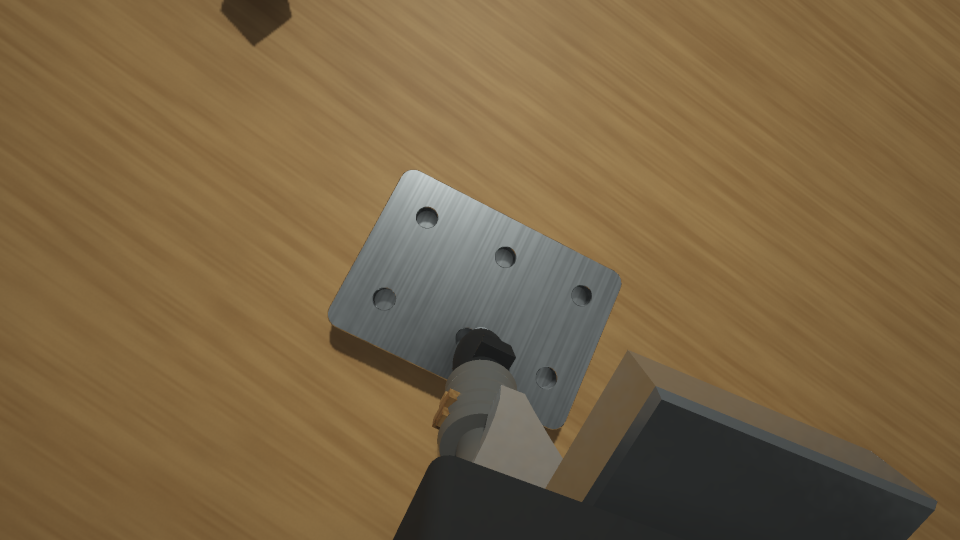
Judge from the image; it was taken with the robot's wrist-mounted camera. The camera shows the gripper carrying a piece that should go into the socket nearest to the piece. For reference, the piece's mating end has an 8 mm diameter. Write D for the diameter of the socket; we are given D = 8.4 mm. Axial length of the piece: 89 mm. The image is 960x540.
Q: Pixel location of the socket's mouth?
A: x=466, y=339
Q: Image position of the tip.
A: x=480, y=336
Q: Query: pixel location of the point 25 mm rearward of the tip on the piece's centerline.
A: x=480, y=369
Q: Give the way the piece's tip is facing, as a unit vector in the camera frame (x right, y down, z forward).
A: [0.00, -0.27, 0.96]
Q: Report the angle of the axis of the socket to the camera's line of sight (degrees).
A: 7
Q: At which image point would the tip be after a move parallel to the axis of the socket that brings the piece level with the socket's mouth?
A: x=480, y=336
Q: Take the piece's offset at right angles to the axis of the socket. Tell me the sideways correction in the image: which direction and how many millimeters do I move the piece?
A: Left, 5 mm
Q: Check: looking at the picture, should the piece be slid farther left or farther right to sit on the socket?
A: Farther left
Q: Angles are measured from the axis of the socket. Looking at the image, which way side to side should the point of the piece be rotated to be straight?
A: Left
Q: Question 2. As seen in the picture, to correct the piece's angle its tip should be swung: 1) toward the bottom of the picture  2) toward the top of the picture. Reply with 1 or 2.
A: 1
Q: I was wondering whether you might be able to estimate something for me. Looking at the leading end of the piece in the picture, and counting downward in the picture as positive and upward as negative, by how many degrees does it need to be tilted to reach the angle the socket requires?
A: +23°
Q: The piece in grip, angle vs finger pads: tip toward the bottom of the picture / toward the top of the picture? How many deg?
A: 0°
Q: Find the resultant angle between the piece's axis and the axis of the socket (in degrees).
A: 24
